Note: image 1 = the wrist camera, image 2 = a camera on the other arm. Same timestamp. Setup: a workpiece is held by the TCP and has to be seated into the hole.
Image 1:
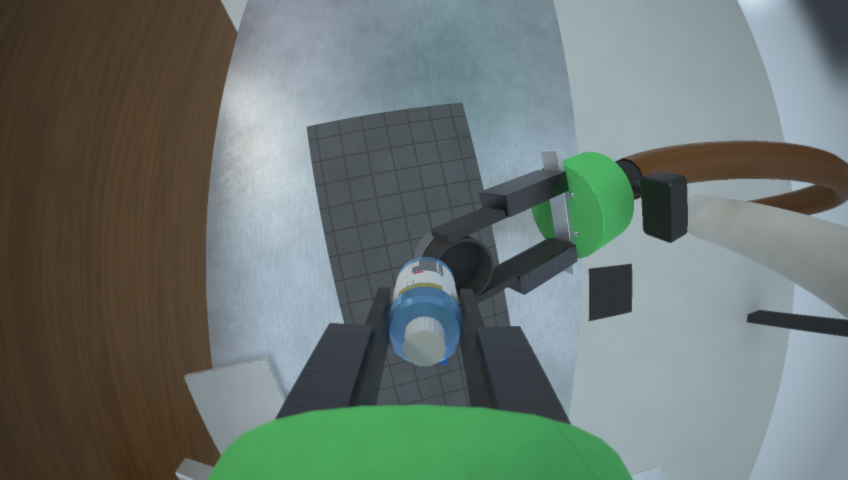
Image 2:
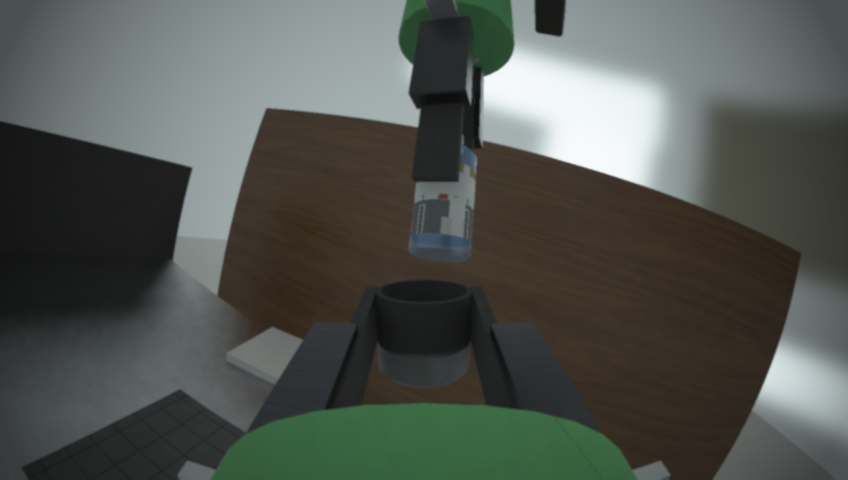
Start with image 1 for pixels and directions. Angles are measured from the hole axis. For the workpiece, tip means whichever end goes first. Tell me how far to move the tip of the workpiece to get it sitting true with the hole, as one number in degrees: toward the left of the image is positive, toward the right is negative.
18°

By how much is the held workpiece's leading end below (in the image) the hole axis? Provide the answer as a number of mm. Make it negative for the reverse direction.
+0.2
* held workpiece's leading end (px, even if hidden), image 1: [425, 283]
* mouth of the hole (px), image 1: [464, 271]
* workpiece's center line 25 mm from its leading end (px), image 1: [425, 299]
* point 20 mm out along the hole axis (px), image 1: [477, 282]
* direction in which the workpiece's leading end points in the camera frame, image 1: [0.01, -0.23, 0.97]
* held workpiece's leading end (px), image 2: [439, 257]
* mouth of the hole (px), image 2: [424, 289]
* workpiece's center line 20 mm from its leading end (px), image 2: [442, 221]
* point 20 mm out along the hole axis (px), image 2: [424, 246]
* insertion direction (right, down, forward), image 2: [0.00, 0.99, 0.10]
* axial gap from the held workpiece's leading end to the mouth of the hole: 10.8 mm
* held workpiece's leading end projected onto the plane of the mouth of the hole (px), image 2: [438, 276]
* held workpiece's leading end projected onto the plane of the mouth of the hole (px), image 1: [420, 277]

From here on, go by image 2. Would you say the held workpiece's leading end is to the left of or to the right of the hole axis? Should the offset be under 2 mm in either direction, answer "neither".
right

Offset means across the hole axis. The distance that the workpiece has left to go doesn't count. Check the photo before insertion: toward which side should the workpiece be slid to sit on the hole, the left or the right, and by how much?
The left, 7.4 mm

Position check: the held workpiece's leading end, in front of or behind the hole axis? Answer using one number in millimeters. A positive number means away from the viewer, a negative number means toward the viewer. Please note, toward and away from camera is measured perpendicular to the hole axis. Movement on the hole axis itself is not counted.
+29.0

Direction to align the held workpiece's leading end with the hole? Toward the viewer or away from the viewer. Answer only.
toward
